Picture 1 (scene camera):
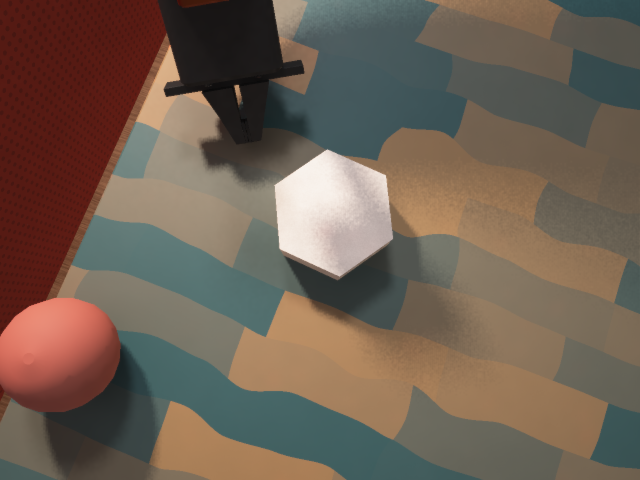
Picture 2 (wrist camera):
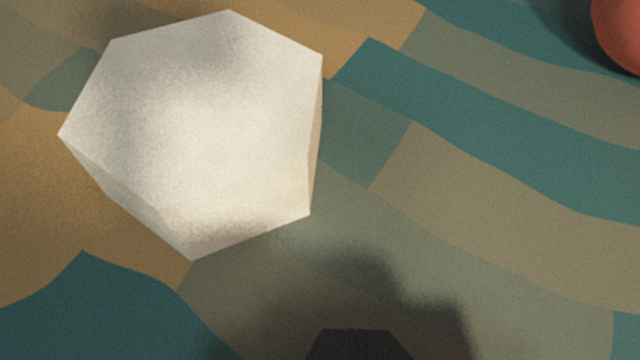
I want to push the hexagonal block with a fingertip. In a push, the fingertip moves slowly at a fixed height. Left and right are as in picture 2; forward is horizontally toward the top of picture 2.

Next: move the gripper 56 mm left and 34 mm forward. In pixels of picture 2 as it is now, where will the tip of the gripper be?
(178, 230)

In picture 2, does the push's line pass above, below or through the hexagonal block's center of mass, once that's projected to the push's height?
Below it

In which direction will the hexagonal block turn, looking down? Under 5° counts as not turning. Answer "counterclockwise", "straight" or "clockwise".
clockwise
